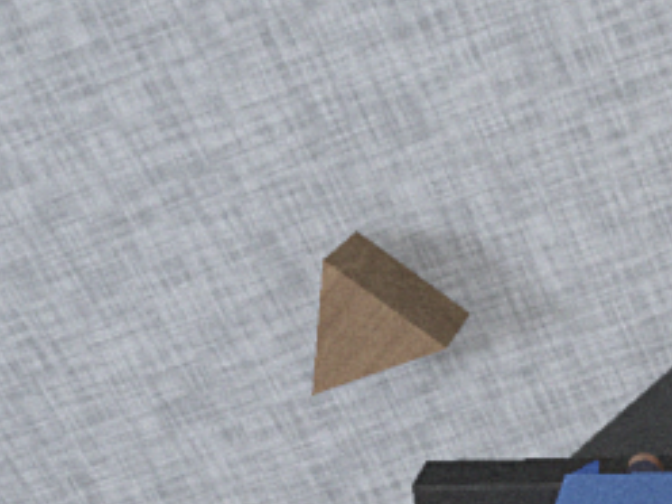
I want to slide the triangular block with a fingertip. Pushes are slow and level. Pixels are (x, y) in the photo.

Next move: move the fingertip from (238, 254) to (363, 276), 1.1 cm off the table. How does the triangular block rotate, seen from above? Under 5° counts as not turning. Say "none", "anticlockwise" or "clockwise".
clockwise
